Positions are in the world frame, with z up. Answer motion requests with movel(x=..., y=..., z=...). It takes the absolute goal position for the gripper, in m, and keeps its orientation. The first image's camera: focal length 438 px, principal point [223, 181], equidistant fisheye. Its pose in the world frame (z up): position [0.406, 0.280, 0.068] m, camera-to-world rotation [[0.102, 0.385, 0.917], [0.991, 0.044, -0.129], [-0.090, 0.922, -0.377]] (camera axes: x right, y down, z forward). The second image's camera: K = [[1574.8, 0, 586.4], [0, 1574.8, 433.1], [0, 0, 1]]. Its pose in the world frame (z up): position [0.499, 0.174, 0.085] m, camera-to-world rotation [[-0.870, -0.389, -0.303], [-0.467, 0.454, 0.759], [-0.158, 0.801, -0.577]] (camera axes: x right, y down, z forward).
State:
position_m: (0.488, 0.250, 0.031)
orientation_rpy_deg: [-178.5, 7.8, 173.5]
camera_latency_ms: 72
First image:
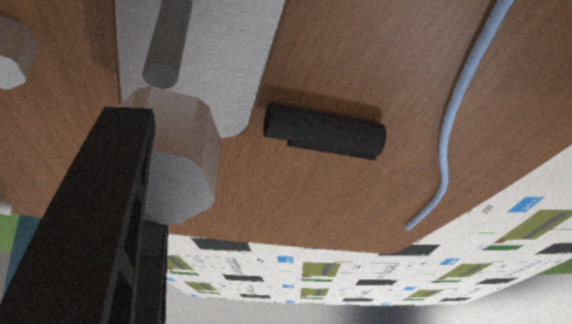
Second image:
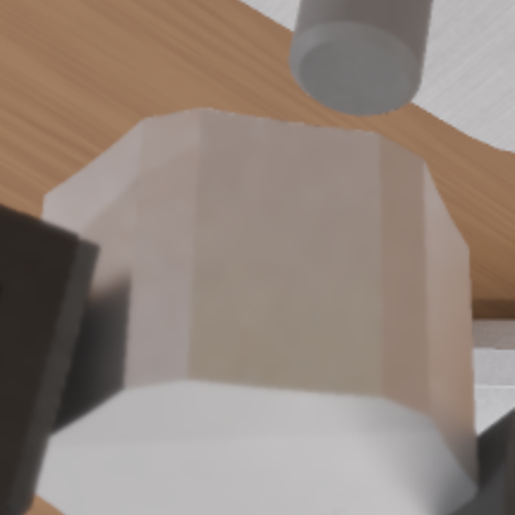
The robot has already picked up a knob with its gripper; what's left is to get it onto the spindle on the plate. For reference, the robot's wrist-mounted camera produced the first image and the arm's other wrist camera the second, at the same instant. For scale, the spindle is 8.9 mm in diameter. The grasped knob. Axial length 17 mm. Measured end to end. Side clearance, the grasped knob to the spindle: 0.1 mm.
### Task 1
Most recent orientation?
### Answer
[-178.5, 7.8, 173.5]
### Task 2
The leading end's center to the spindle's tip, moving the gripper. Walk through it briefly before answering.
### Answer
Now at (0.488, 0.250, 0.031)
Move by (-0.002, -0.003, -0.013)
x: 0.488 - 0.002 = 0.486
y: 0.250 - 0.003 = 0.247
z: 0.031 - 0.013 = 0.018
So: movel(x=0.486, y=0.247, z=0.018)
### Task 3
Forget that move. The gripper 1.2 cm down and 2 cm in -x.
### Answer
movel(x=0.468, y=0.250, z=0.019)
